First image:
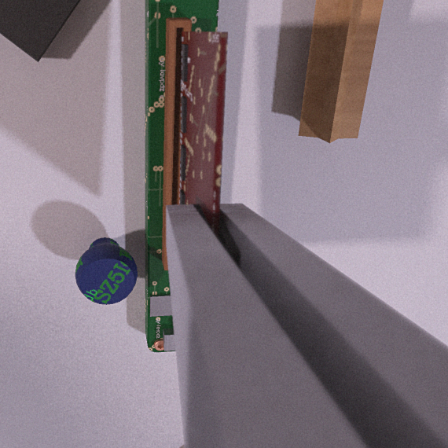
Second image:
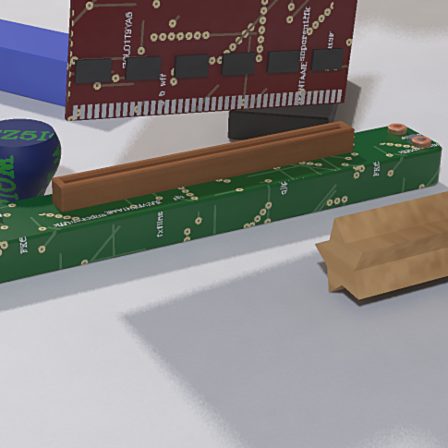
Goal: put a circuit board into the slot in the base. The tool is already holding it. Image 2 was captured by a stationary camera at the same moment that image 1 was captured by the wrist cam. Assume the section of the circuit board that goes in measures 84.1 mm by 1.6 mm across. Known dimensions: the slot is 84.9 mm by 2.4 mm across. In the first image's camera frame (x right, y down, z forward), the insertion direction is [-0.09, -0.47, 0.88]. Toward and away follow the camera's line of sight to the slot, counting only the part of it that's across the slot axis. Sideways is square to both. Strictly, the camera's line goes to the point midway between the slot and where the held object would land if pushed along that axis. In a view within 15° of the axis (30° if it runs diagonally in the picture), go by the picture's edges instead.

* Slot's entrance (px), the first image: [176, 160]
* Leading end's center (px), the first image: [182, 171]
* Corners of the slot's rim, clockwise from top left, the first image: [176, 32], [184, 32], [176, 262], [170, 262]
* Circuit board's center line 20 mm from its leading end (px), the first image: [190, 188]
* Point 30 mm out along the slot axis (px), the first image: [193, 195]
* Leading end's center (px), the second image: [211, 111]
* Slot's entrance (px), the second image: [209, 151]
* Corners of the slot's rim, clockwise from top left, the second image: [66, 178], [335, 124], [340, 127], [70, 181]
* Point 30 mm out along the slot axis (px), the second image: [211, 43]
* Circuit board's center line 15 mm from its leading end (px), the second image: [216, 55]
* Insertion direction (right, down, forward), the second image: [0.02, 0.88, 0.47]
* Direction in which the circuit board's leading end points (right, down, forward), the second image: [-0.06, 0.93, 0.37]
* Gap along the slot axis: 11.5 mm
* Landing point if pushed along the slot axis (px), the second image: [210, 151]
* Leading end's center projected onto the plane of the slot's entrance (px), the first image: [176, 159]

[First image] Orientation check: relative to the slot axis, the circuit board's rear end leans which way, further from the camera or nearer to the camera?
Nearer

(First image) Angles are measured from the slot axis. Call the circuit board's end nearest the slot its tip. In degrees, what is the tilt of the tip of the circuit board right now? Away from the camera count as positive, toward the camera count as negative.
+7°

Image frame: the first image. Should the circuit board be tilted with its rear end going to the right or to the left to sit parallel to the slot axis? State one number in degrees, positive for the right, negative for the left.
1

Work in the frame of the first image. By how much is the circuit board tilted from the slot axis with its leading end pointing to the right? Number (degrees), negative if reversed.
1

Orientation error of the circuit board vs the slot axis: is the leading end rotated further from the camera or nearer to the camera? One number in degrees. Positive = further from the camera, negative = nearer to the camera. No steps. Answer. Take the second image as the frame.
-6

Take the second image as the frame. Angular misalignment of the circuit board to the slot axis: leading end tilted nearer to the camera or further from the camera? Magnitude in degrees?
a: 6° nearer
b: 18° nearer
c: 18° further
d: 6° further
a

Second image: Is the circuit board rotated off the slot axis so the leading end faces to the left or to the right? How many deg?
4° left
